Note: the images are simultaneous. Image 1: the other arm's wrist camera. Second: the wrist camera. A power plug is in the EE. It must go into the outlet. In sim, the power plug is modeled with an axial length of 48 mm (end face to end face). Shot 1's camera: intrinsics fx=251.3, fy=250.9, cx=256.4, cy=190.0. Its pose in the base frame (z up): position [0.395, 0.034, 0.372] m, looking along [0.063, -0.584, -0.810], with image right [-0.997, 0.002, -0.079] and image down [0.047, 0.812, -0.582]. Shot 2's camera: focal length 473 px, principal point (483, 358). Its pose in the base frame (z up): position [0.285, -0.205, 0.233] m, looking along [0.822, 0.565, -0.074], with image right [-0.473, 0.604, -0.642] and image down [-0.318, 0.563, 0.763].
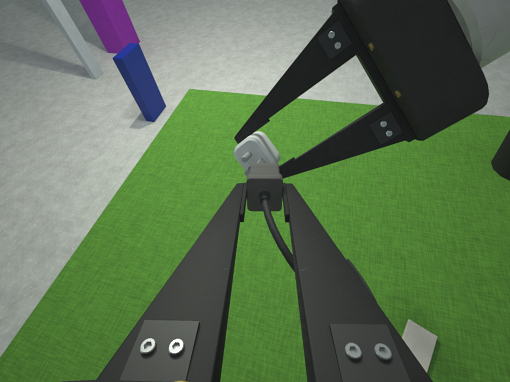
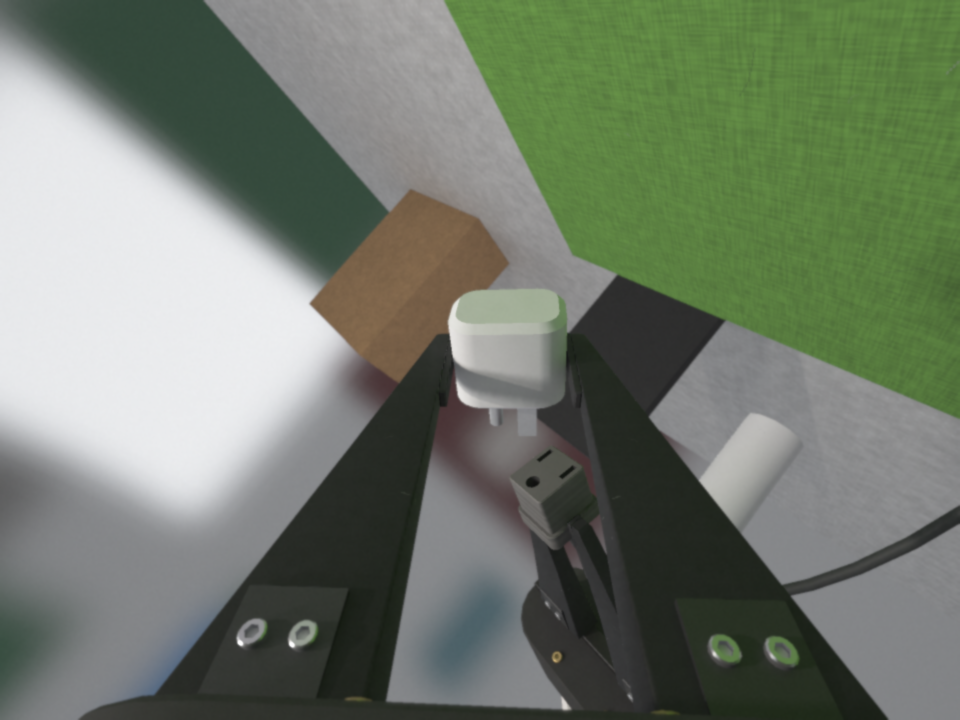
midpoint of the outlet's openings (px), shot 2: (545, 471)
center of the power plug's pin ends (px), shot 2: (513, 422)
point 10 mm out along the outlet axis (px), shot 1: (264, 169)
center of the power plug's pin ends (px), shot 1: (248, 165)
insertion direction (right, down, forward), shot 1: [-0.03, 0.53, -0.85]
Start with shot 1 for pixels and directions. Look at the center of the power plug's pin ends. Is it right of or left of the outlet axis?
left
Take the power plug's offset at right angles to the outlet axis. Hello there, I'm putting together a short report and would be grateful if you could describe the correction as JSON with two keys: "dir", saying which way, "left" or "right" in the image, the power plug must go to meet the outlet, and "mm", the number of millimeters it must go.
{"dir": "right", "mm": 11.7}
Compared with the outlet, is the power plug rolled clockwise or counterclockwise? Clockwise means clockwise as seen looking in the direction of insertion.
clockwise
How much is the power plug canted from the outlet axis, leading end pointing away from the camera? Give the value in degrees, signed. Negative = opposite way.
-9
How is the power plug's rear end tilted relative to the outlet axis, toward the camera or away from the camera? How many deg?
9 deg away
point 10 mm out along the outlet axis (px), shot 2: (538, 452)
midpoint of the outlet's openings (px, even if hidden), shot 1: (264, 176)
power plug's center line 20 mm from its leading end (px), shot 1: (255, 158)
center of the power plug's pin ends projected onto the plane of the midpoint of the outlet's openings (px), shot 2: (526, 456)
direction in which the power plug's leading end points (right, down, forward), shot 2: [0.07, 0.81, 0.58]
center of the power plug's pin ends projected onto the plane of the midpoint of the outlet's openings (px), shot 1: (247, 177)
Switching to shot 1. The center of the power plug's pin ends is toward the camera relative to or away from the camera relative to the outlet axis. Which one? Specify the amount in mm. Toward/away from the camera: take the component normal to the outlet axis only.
1.1 mm away
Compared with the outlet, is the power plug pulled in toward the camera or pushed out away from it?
Pushed out
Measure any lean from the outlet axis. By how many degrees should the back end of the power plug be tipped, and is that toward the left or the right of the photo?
12°, toward the left.
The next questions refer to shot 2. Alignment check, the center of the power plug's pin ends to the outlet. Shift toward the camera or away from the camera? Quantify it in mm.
10.8 mm toward
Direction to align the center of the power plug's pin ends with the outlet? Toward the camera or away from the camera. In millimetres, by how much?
10.8 mm toward
